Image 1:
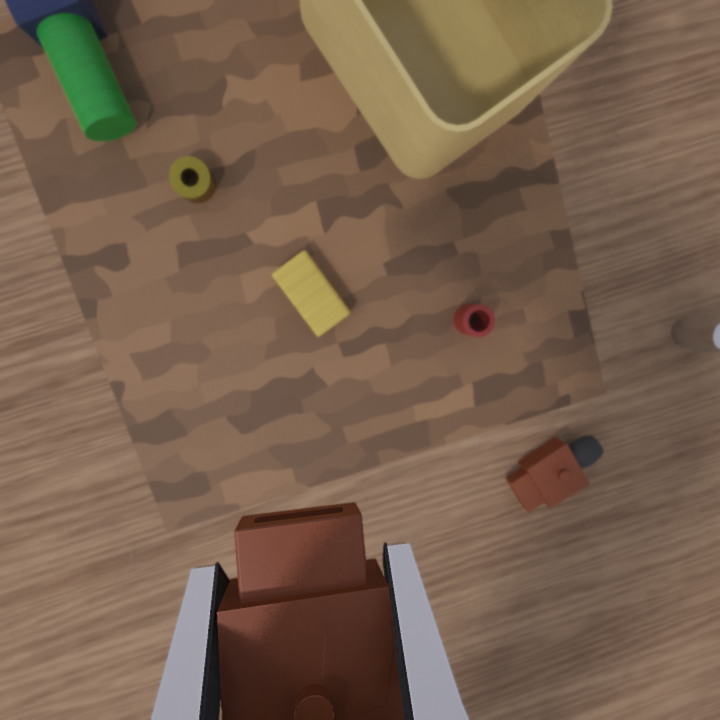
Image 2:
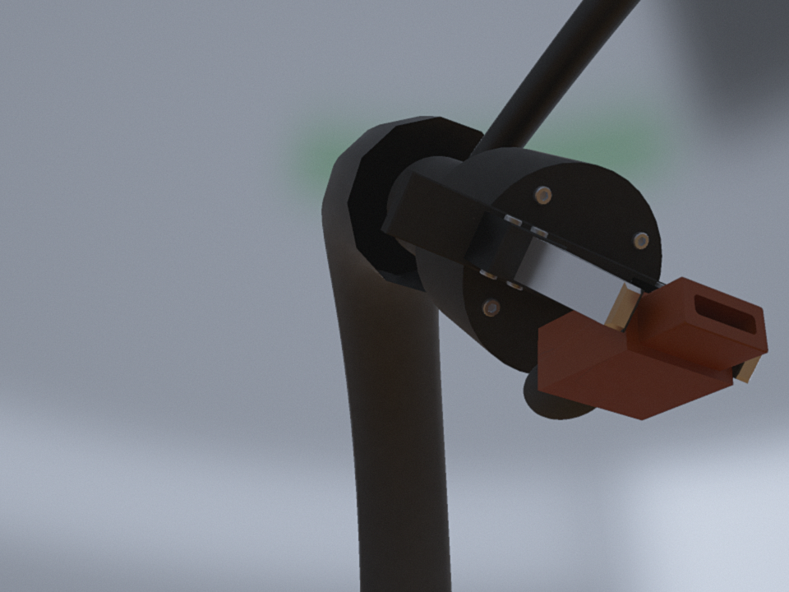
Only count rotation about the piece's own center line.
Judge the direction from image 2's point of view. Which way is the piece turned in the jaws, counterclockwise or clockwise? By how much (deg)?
4 degrees counterclockwise

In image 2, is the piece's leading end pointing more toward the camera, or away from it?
Toward

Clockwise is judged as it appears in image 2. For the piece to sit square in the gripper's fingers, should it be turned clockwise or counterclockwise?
Clockwise

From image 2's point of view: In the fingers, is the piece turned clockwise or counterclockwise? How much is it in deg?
4 degrees counterclockwise

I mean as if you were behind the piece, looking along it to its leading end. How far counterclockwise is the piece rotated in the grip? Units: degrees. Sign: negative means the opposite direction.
-4
